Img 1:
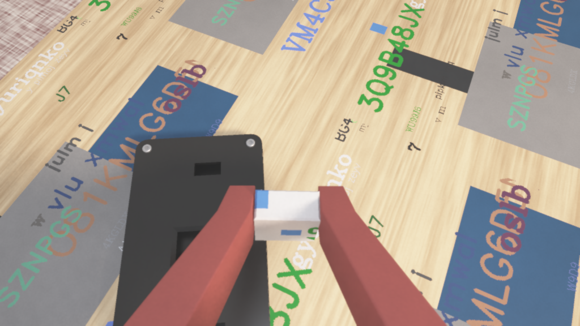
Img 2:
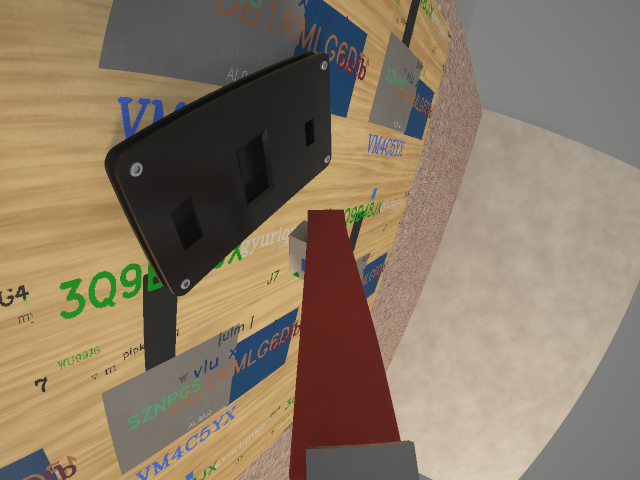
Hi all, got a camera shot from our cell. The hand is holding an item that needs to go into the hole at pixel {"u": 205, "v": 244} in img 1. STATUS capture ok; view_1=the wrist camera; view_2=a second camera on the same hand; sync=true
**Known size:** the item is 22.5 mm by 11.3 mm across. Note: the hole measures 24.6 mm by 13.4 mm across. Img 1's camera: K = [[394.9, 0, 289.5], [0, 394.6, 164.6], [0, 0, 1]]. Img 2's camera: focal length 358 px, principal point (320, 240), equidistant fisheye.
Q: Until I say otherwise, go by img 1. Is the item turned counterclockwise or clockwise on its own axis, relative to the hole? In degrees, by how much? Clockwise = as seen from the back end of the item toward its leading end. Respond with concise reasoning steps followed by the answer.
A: Across its leading end, its midline runs from (257, 227) to (311, 228)
Matched to the hole, that would run from (257, 228) to (311, 226)
So it's rolled about 4° clockwise
So: Clockwise, 4°
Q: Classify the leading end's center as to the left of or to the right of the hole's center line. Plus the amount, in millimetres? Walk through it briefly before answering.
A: Leading end at (284, 227), hole at (205, 244)
Gap along the axis ≈ 15.3 mm
Pushed straight in, it lands at (284, 239)
Its miss has a component of 77.7 px right
Scale that way ≈ 2.39 px/mm
Offset = 77.7 / 2.39 = 32.5 mm
So: Right, 32.5 mm
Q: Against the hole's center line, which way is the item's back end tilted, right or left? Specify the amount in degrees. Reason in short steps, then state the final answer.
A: Leading end at (284, 227)
20 mm back along its center line: (287, 206)
If it were straight, that would be at (284, 208)
The difference has a component of 3.4 px right
At about 2.87 px/mm, that's 3.4 / 2.87 = 1.2 mm
Its back end leans asin(1.2 / 20) = 3° that way, so its leading end points left
So: Right, 3°
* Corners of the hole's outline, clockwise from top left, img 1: (176, 231), (234, 227), (234, 258), (174, 262)
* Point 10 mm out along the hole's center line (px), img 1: (200, 237)
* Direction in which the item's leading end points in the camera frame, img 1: [-0.06, 0.51, 0.86]
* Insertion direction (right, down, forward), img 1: [-0.01, 0.46, 0.89]
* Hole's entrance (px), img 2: (256, 171)
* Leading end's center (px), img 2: (295, 246)
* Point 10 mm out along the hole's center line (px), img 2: (276, 178)
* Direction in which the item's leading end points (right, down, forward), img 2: [-0.86, -0.37, 0.36]
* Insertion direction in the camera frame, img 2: [-0.83, -0.36, 0.42]
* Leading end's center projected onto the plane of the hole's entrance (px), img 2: (268, 234)
